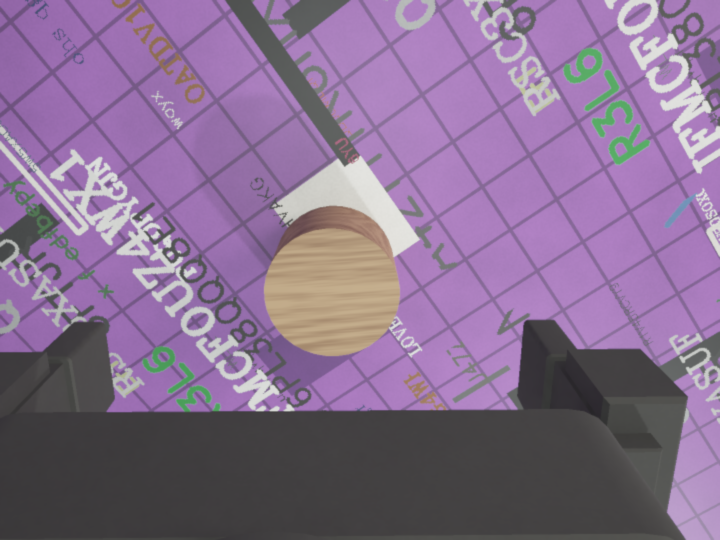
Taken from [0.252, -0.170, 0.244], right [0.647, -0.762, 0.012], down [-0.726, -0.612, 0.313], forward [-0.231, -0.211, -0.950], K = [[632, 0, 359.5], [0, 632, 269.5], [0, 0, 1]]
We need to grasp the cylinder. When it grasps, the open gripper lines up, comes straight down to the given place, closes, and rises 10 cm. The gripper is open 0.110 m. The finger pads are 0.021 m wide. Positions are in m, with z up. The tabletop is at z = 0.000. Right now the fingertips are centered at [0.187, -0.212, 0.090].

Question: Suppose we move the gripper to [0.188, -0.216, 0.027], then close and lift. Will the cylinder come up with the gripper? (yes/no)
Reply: yes
